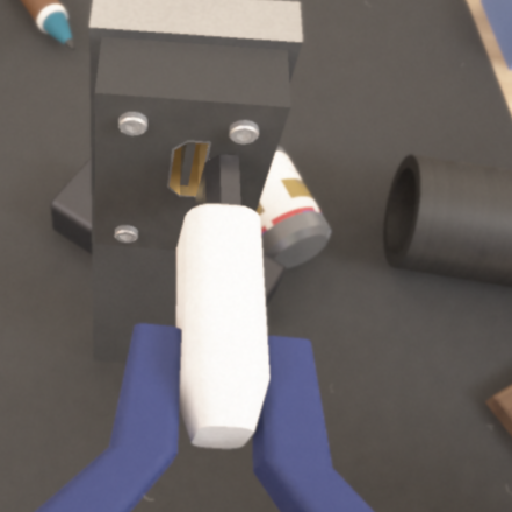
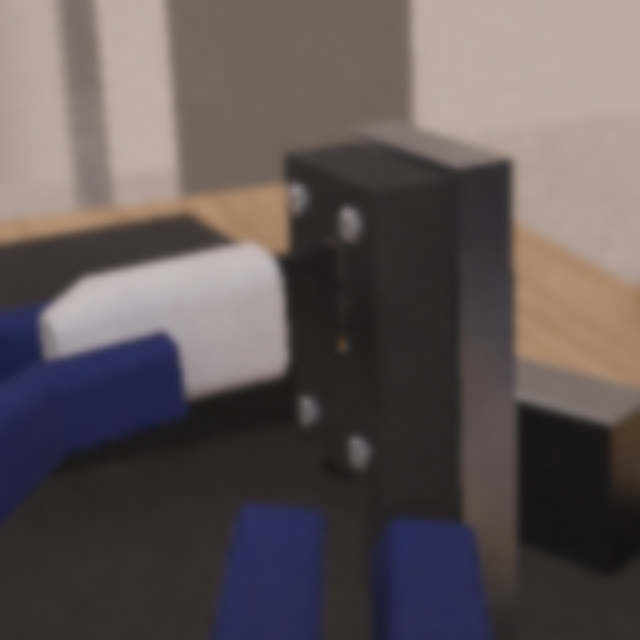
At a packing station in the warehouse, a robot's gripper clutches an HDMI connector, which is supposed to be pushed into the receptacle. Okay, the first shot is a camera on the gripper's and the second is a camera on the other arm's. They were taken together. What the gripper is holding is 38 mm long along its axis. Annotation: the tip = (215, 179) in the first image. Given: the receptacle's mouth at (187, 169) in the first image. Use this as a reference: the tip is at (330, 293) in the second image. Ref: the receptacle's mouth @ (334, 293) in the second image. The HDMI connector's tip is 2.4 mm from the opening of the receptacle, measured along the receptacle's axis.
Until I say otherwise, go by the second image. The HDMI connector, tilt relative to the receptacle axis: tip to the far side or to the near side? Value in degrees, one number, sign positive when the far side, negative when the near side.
1.3

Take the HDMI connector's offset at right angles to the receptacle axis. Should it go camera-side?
No.

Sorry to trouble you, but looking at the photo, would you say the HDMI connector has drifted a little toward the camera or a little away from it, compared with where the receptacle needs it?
toward

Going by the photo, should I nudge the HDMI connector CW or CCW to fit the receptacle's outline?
Nudge it 1.8° CCW.

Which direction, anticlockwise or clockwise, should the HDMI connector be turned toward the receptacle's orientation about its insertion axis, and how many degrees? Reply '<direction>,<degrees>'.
anticlockwise,1.8

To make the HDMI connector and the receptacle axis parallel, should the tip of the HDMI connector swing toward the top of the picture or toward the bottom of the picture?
down
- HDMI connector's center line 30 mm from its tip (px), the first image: (220, 375)
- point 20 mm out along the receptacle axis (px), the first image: (183, 287)
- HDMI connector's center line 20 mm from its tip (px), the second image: (188, 327)
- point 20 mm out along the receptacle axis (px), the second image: (193, 320)
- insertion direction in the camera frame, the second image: [0.94, -0.16, 0.29]
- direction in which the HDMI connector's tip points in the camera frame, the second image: [0.93, -0.20, 0.31]
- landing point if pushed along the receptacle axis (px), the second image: (347, 290)
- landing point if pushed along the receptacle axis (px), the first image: (215, 166)

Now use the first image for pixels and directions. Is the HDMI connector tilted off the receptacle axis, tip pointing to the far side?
no

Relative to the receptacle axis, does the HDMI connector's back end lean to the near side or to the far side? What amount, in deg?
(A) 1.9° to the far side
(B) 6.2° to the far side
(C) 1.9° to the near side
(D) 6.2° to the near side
A
